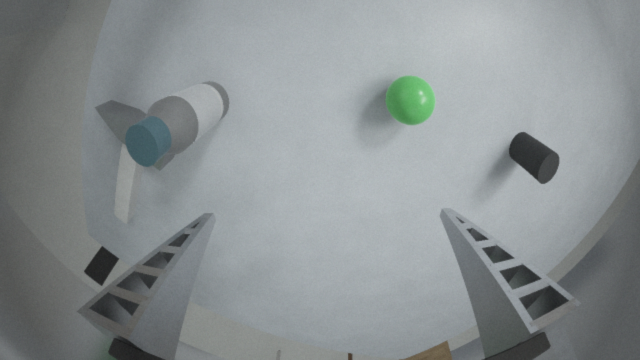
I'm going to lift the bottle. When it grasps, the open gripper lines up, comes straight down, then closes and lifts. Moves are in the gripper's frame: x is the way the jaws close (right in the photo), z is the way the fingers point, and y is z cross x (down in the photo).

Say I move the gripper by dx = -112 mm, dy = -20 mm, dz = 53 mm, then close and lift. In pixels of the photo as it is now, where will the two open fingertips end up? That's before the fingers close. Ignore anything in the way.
(115, 145) and (216, 131)

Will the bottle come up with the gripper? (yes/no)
yes
